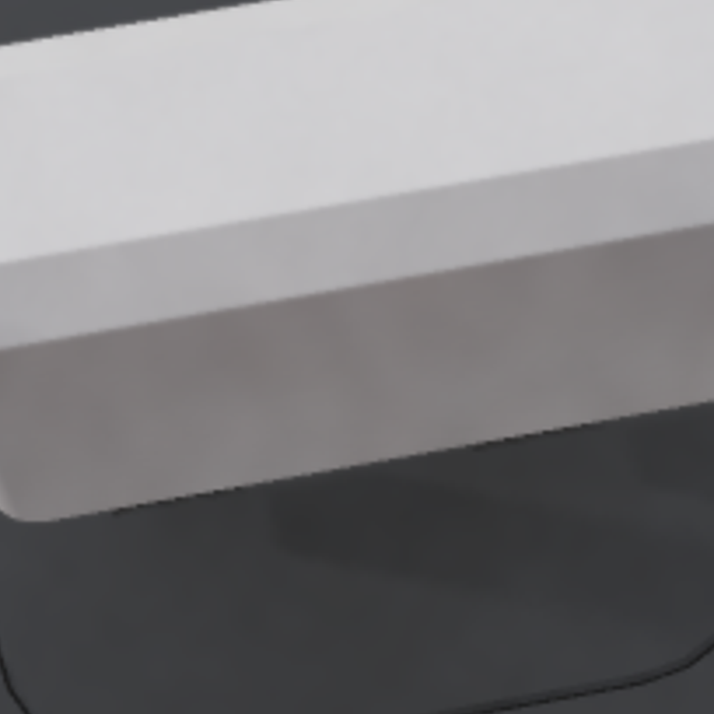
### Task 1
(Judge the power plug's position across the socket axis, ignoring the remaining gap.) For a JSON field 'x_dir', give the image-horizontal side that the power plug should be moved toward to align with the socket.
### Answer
left
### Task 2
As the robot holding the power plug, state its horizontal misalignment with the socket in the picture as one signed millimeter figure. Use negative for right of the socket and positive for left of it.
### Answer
-0.6 mm
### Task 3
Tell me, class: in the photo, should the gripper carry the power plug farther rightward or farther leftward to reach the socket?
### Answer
It should carry it farther leftward.
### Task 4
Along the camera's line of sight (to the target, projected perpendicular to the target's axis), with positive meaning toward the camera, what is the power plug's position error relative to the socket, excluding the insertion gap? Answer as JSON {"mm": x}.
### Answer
{"mm": 1.5}
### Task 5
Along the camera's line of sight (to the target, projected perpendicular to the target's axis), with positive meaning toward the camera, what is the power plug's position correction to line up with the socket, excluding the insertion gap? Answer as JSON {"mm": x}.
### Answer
{"mm": -1.5}
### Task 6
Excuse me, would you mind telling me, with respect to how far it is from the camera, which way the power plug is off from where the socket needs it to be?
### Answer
Too near the camera
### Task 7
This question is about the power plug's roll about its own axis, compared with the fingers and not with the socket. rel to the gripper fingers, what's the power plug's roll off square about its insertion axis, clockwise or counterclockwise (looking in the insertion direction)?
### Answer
counterclockwise
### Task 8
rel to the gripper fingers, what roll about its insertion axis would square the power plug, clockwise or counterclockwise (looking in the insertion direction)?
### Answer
clockwise
